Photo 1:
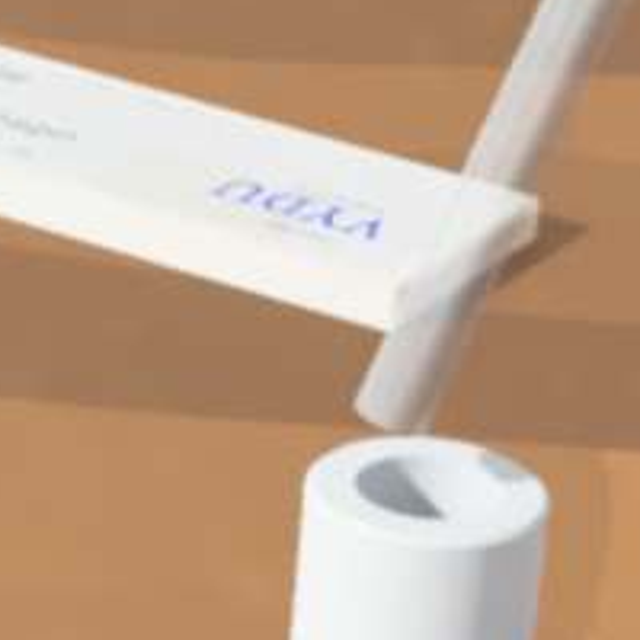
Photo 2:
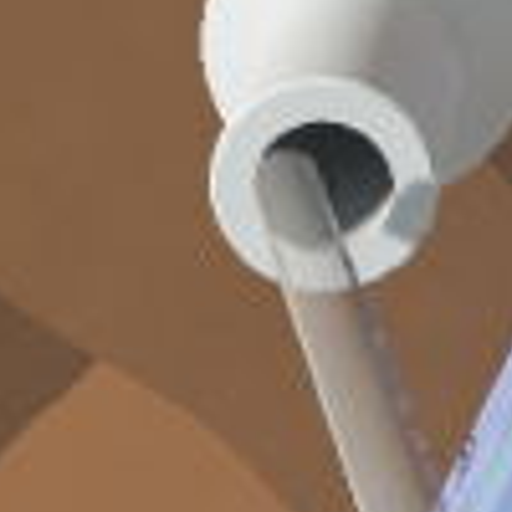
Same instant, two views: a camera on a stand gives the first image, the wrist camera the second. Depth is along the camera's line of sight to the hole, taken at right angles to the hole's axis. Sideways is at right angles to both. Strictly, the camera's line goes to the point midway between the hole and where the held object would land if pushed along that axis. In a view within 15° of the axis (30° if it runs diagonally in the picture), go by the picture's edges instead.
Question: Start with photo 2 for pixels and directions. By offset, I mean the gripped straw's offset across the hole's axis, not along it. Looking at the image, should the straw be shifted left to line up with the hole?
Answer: No
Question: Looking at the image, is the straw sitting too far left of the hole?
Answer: Yes
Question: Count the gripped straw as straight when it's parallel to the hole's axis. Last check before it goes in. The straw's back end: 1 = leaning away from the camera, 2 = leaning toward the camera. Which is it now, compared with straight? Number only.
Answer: 1
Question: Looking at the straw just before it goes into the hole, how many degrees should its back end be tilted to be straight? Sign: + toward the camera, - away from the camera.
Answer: +6°
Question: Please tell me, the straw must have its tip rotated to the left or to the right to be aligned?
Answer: To the right.
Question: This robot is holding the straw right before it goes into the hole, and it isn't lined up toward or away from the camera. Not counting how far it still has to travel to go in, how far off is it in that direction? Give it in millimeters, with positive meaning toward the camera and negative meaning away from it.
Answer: +1.6 mm
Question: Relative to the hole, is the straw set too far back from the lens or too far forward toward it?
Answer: Too far forward toward the lens, 1.6 mm.
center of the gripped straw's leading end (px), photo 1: [388, 419]
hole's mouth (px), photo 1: [428, 487]
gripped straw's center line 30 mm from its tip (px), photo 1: [565, 44]
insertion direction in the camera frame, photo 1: [-0.09, 0.87, 0.49]
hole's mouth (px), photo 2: [323, 188]
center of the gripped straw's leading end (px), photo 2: [283, 180]
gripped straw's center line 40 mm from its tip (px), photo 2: [396, 491]
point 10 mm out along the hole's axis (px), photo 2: [309, 231]
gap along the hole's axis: 5.4 mm
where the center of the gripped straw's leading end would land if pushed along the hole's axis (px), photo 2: [291, 158]
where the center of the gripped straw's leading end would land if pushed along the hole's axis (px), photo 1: [382, 486]
